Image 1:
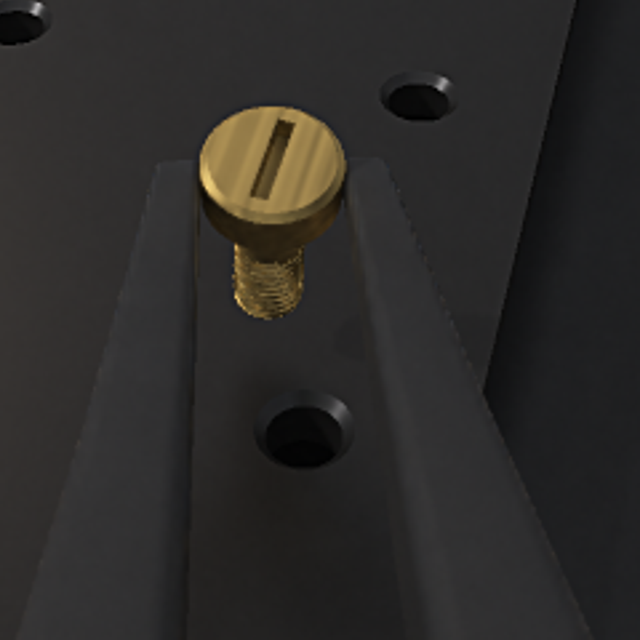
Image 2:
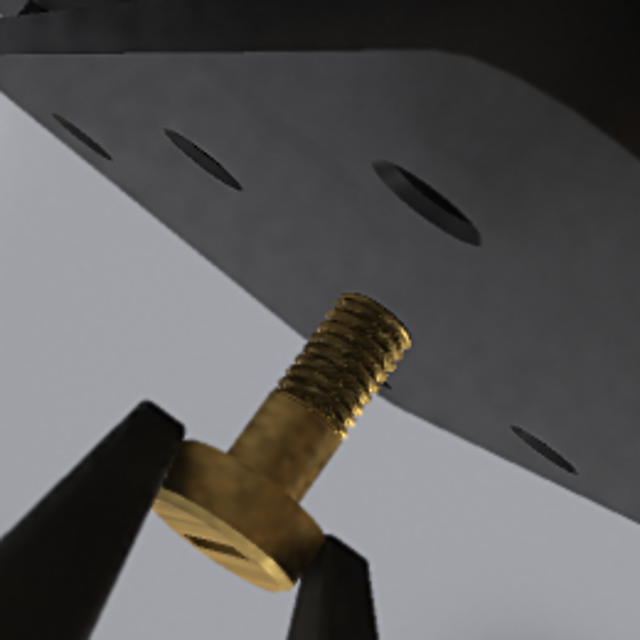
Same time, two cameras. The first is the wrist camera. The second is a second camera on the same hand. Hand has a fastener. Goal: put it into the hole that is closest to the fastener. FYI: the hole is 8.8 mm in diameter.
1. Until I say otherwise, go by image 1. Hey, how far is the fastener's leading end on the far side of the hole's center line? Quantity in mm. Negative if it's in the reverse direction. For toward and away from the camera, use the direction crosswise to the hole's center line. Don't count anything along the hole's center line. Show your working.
Image 1: tip at (268, 291), hole at (304, 429)
Image 2: tip at (376, 318), hole at (427, 202)
Let g be the gap along the axis, d the offset away from image 1's camera, and s the offset to the right in image 1
s ≈ -4.4 mm
In image 1 it looks 15.2 mm out along the axis: 0.64 g + 0.77 d + 0.01 s = 15.2
In image 2 it looks 11.0 mm out along the axis: 0.98 g + 0.21 d - 0.03 s = 11.0
Solving: g = 8.3 mm, d = 12.9 mm
Final answer: +12.9
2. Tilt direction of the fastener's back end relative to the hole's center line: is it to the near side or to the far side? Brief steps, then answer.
If it were straight, the fastener would be seen about 44° from end-on
It's seen about 32° from end-on
Its back end leans 44 - 32 = 12° to the near side, so its tip points to the far side
Final answer: Near side
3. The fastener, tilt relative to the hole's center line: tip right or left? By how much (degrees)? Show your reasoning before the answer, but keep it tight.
Tip at (268, 291)
20 mm back along its center line: (271, 189)
If it were straight, that would be at (269, 159)
The difference has a component of 2.8 px right
At about 9.31 px/mm, that's 2.8 / 9.31 = 0.3 mm
Its back end leans asin(0.3 / 20) = 1° that way, so its tip points left
Final answer: 1° left
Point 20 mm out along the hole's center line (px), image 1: (308, 302)
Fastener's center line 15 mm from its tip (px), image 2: (283, 449)
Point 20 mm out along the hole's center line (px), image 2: (281, 397)
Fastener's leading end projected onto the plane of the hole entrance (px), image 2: (431, 245)
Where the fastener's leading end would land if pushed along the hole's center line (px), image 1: (267, 341)
